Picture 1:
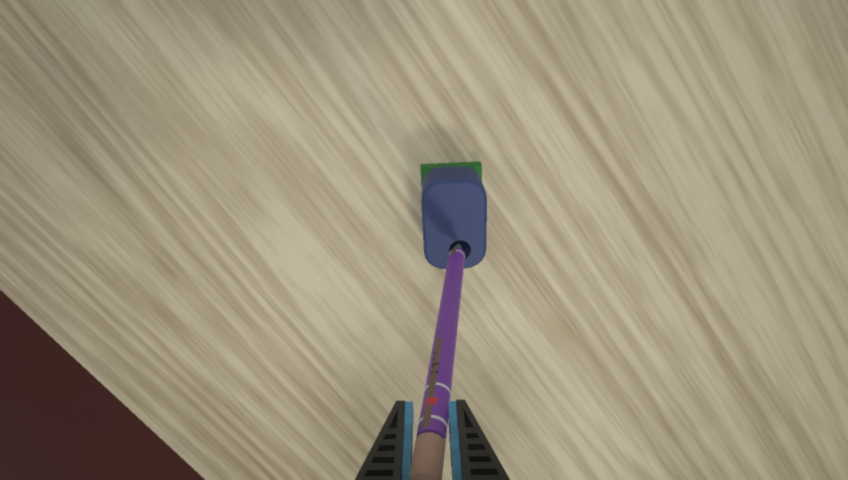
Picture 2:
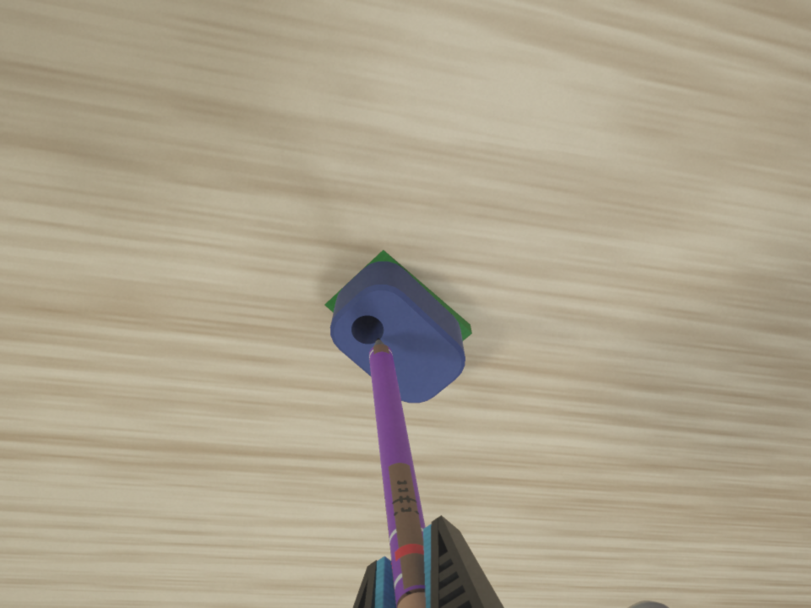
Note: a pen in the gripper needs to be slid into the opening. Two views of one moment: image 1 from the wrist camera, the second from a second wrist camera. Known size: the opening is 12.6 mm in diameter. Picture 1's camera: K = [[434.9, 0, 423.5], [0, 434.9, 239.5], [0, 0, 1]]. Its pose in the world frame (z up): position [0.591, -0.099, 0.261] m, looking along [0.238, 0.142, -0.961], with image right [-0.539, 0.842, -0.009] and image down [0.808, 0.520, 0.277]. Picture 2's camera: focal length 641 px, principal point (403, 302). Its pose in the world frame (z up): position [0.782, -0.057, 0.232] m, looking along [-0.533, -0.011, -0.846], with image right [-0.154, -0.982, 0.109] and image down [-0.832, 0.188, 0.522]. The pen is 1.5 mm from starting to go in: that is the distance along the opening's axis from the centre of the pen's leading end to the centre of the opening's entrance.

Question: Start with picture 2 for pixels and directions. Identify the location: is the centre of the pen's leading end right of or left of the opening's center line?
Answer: Right
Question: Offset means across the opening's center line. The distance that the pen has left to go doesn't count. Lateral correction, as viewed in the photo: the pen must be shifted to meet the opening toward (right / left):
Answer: Left
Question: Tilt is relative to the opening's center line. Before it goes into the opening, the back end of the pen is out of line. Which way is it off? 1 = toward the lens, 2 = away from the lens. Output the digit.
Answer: 1
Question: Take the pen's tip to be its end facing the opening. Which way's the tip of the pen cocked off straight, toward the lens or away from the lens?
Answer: Away
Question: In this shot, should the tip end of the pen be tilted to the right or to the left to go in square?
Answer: It should be tilted to the right.
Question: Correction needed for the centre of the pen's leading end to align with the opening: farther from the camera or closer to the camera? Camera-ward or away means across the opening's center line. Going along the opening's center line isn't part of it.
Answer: Closer
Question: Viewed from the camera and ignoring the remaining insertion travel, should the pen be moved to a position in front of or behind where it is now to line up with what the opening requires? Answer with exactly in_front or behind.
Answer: in_front
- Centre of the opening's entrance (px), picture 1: (459, 250)
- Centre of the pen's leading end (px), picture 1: (458, 243)
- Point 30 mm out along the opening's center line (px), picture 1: (464, 277)
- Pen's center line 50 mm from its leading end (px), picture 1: (451, 290)
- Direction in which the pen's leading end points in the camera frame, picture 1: [0.13, -0.42, 0.90]
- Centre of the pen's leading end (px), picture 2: (378, 338)
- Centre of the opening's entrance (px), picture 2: (367, 329)
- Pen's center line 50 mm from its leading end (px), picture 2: (387, 402)
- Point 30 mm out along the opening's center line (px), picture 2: (363, 370)
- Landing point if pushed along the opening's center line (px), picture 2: (378, 337)
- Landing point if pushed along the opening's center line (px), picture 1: (458, 242)
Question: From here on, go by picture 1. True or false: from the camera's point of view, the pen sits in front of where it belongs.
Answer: True
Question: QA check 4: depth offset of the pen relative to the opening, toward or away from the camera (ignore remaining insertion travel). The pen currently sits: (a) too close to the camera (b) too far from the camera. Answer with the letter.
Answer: a
